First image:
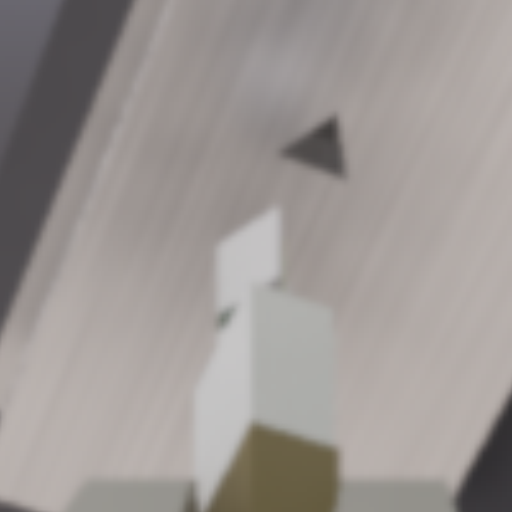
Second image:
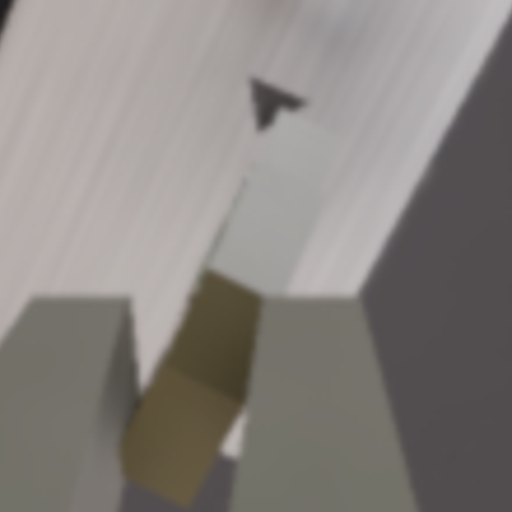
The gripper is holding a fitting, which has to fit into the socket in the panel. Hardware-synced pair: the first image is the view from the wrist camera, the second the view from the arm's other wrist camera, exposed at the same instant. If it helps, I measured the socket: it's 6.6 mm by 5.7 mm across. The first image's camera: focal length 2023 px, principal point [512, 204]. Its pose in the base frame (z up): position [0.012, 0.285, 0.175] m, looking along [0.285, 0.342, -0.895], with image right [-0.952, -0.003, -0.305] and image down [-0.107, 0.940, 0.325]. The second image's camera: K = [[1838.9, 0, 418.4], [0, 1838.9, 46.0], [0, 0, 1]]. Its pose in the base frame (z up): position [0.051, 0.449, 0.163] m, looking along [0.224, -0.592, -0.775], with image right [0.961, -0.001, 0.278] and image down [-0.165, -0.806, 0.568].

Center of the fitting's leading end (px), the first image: [261, 238]
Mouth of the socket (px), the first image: [320, 149]
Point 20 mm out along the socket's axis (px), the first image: [308, 272]
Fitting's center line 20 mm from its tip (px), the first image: [263, 385]
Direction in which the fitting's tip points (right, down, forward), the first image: [-0.11, -0.52, 0.85]
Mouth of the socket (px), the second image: [272, 104]
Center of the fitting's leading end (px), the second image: [303, 137]
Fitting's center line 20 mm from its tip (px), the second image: [254, 251]
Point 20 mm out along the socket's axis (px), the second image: [240, 214]
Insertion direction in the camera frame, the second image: [0.07, -0.45, 0.89]
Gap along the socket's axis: 11 mm
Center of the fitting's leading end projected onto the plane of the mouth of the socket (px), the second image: [317, 82]
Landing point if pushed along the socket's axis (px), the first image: [269, 176]
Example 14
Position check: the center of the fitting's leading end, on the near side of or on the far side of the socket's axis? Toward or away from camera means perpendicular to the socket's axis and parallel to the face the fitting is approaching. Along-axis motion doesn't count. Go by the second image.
Near side
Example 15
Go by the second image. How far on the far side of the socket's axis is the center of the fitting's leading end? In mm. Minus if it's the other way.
-4
